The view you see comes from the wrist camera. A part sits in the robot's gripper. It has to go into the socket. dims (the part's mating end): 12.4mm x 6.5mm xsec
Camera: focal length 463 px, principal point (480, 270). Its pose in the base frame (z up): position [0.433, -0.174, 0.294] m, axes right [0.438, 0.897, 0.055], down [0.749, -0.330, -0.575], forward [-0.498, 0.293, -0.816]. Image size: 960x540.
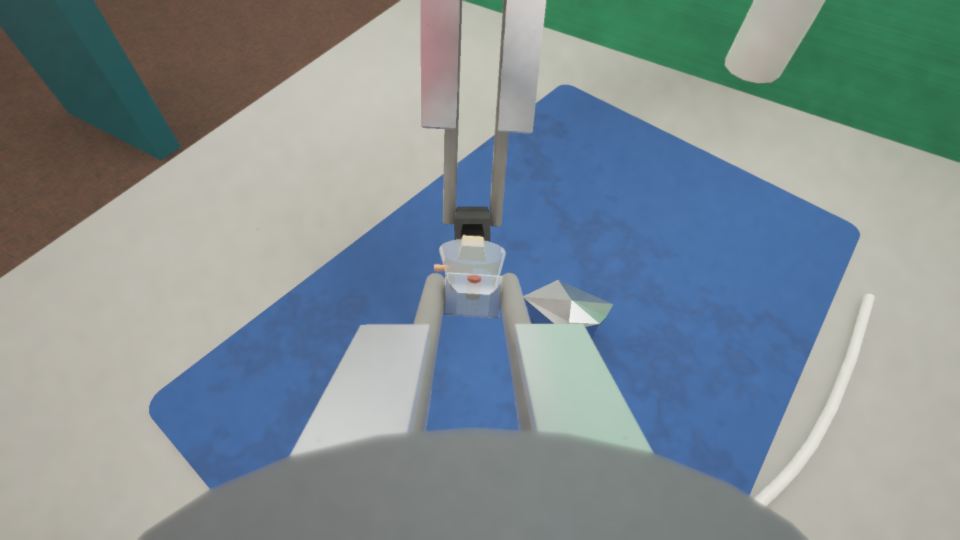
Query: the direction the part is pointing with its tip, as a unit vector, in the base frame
[-0.71, 0.37, -0.60]
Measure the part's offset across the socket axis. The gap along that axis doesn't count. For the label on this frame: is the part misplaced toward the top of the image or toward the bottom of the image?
Bottom
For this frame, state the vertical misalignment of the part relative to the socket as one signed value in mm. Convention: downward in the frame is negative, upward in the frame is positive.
-3 mm
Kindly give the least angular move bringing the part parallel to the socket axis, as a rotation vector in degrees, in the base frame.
[0, 0, 0]
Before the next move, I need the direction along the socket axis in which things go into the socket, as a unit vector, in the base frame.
[-0.71, 0.37, -0.60]
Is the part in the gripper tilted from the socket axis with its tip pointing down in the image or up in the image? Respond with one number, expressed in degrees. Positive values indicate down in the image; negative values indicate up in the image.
0
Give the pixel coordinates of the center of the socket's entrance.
(472, 230)
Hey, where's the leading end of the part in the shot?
(472, 241)
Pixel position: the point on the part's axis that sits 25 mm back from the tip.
(472, 255)
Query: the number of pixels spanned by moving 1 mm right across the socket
2.0
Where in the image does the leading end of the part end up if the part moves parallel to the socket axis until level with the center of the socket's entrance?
(472, 235)
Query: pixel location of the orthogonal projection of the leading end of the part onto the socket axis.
(472, 235)
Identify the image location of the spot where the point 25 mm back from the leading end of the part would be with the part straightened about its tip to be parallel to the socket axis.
(472, 255)
